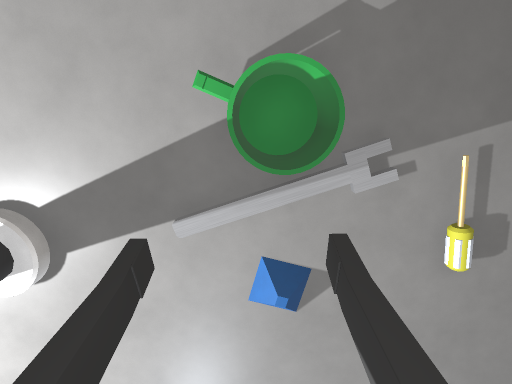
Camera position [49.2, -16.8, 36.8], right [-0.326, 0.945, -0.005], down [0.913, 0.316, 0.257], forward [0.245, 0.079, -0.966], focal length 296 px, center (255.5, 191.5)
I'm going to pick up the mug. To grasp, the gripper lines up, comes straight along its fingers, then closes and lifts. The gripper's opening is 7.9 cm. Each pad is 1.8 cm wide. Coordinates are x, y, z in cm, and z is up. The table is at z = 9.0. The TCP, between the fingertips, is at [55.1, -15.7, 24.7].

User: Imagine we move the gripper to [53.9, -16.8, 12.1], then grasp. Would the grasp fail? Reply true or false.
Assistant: true

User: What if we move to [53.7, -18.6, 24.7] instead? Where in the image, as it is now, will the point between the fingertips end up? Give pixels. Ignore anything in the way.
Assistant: [183, 202]

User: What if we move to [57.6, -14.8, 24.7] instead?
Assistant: [239, 302]
